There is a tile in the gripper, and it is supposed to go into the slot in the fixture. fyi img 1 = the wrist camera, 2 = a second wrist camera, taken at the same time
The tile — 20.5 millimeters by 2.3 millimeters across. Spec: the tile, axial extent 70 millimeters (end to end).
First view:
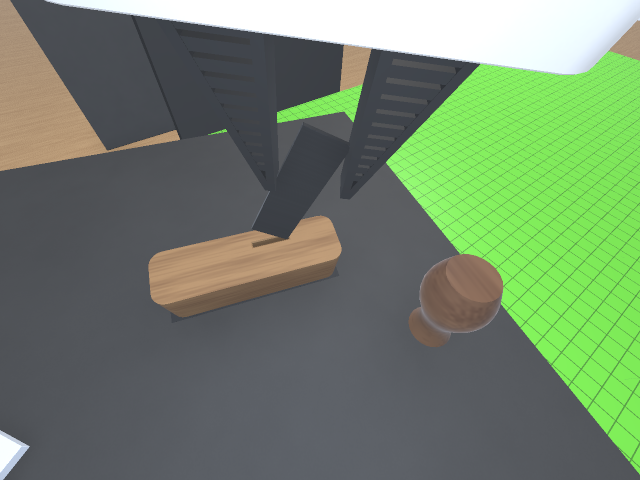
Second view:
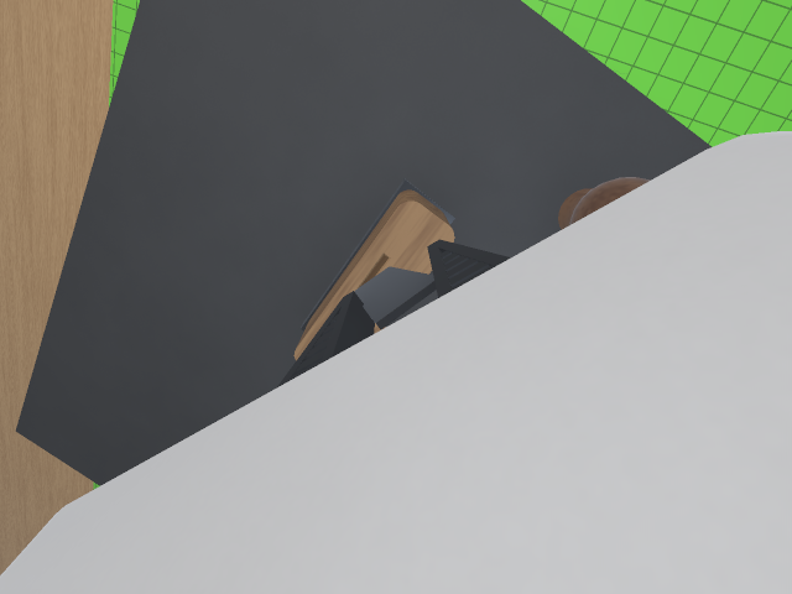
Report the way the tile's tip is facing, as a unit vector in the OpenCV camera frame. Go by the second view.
[-0.21, -0.12, 0.97]
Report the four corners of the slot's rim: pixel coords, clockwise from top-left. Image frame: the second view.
(383, 254), (388, 258), (363, 292), (358, 288)
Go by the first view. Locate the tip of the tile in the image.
(269, 233)
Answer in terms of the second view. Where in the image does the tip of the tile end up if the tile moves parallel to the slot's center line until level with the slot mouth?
(373, 273)
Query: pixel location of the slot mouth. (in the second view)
(373, 274)
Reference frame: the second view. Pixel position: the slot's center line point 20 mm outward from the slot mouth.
(370, 291)
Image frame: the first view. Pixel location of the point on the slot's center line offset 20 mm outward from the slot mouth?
(268, 223)
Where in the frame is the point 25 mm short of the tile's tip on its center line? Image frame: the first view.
(285, 206)
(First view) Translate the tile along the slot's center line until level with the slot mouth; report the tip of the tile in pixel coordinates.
(270, 240)
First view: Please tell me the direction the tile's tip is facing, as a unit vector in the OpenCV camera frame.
[-0.44, 0.50, 0.74]
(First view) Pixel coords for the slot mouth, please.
(270, 240)
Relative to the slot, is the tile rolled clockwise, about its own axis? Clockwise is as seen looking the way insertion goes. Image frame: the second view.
Yes
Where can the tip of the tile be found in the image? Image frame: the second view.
(371, 281)
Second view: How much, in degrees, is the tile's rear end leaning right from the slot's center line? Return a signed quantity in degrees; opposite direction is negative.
9
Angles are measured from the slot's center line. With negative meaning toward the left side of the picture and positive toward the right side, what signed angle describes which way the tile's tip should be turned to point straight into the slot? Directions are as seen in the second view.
+9°
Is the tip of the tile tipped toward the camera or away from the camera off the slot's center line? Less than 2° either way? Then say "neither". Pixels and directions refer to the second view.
Away
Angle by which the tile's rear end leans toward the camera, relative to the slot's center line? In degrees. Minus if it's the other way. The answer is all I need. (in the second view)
20
